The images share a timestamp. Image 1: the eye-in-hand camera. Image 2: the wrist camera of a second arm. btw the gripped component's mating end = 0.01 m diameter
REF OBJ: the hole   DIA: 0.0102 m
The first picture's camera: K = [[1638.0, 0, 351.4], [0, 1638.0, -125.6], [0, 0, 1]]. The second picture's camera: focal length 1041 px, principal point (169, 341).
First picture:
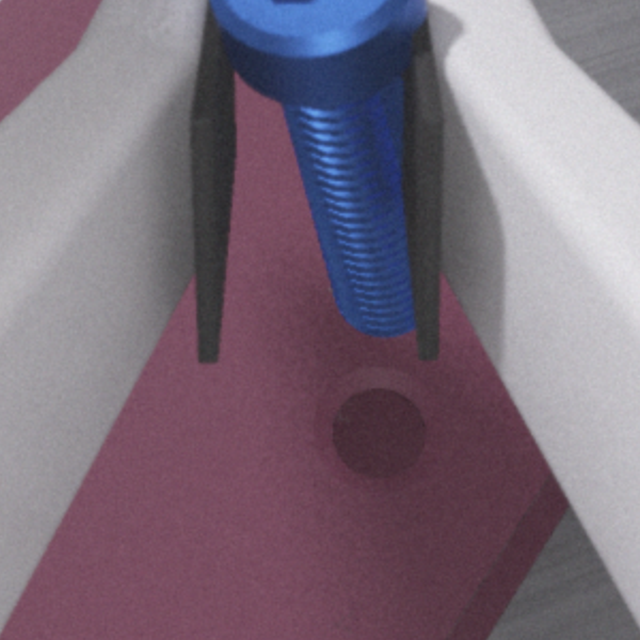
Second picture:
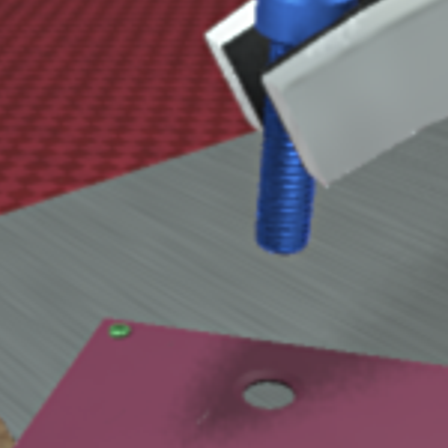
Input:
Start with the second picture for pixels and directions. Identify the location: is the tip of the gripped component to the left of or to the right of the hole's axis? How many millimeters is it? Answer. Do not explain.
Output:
right, 1.4 mm

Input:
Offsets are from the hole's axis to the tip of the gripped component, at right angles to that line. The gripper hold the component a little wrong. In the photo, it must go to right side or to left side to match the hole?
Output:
Left side

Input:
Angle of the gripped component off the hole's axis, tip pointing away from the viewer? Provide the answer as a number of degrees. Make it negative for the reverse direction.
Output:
8

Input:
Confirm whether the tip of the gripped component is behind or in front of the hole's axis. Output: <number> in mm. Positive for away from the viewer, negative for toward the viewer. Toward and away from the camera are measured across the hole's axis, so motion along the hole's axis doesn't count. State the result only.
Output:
0.6
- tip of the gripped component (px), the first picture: (387, 291)
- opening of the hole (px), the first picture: (379, 428)
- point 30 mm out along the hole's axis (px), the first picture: (386, 289)
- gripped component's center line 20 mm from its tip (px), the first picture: (360, 173)
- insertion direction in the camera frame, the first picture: [-0.01, 0.68, 0.73]
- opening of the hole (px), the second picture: (269, 389)
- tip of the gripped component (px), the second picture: (281, 240)
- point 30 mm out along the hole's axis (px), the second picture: (273, 253)
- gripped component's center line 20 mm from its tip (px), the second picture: (291, 141)
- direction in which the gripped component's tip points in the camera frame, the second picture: [-0.01, 0.77, 0.64]
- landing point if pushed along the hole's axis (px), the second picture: (276, 387)
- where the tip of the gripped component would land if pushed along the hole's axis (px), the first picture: (379, 441)
